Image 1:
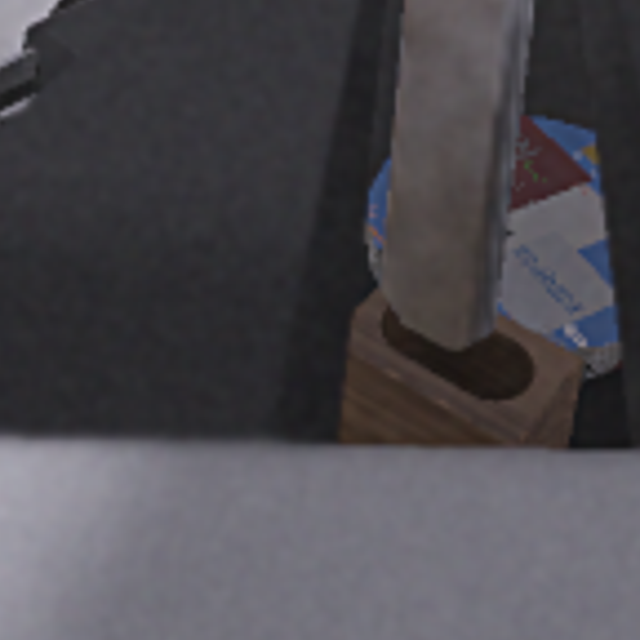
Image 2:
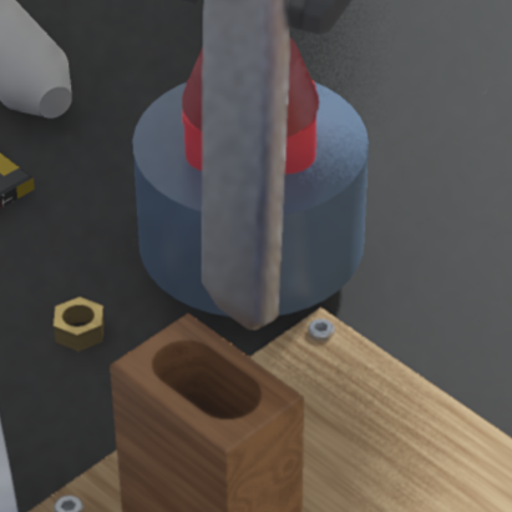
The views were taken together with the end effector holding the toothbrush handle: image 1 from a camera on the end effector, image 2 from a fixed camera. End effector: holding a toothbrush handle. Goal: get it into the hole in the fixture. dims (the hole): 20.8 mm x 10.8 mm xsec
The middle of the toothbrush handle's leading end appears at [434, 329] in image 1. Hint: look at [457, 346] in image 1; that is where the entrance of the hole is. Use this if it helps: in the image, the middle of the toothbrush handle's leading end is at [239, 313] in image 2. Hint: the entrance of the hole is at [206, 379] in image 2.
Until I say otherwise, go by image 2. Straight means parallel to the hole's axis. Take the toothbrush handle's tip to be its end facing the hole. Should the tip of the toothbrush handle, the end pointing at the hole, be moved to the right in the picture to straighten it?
Yes

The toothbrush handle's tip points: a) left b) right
a

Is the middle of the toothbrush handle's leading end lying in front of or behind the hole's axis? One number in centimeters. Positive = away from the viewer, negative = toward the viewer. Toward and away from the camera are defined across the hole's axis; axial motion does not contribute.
+0.6

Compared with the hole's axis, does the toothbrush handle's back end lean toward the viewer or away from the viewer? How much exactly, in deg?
2° toward

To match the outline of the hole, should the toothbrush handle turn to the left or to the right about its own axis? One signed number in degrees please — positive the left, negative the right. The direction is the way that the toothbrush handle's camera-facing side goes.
+1
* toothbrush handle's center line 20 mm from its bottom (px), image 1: [448, 191]
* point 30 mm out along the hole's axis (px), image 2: [201, 240]
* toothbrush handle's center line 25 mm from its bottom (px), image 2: [242, 197]
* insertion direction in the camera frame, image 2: [-0.05, 0.73, 0.69]
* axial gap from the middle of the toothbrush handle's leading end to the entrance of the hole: 0.9 cm
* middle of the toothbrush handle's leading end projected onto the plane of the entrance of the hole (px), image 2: [240, 353]
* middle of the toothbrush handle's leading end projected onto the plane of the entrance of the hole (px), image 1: [425, 388]
